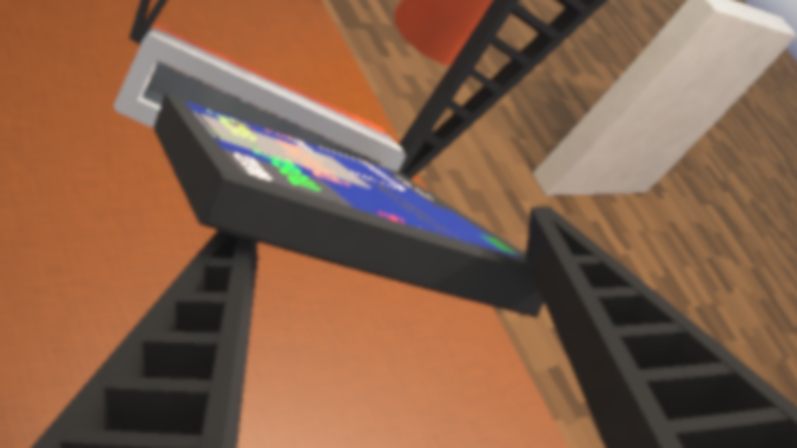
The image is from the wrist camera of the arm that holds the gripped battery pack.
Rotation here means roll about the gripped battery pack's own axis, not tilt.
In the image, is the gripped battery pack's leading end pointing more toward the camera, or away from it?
away
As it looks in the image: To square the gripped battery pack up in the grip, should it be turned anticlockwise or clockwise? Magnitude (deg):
anticlockwise, 21 degrees
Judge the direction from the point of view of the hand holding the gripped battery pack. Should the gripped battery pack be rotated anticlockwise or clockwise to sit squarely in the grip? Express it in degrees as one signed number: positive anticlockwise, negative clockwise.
21
